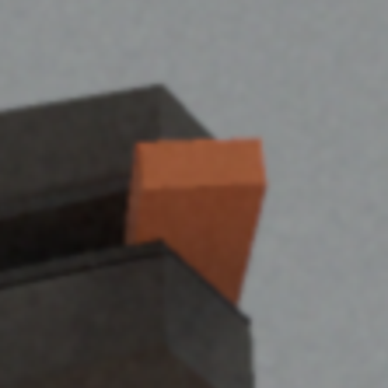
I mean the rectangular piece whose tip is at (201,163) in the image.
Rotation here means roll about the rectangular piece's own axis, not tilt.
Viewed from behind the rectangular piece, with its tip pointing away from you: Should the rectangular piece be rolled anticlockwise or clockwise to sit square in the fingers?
anticlockwise
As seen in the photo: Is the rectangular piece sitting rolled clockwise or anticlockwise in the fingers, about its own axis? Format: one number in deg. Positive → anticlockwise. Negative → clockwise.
4
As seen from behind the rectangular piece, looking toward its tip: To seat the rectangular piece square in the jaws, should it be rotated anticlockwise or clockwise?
anticlockwise
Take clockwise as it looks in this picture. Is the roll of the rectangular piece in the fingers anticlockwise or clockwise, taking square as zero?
anticlockwise
